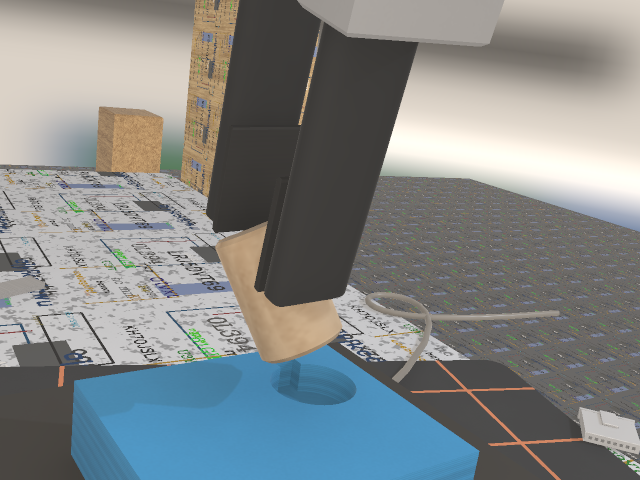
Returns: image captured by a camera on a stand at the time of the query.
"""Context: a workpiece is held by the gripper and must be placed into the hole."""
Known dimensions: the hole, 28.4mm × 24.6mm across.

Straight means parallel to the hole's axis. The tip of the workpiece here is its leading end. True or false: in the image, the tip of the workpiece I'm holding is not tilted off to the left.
True

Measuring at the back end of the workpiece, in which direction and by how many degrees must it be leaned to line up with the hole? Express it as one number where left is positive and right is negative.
-29.5°

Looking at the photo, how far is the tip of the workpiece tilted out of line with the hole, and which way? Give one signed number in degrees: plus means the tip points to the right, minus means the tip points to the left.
29.5°

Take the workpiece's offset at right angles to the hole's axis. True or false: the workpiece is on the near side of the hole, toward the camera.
True

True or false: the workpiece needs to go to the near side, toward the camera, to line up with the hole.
False

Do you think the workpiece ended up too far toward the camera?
Yes

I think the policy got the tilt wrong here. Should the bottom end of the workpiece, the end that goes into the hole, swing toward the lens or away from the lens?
away

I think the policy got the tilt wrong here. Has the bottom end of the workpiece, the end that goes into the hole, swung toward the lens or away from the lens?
toward

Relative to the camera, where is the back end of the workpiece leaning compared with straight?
Away from the camera

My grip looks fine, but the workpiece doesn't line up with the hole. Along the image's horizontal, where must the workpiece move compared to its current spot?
To the right of it.

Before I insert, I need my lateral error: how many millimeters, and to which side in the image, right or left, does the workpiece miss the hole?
4.1 mm, left

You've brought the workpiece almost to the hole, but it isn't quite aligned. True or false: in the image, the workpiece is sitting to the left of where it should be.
True
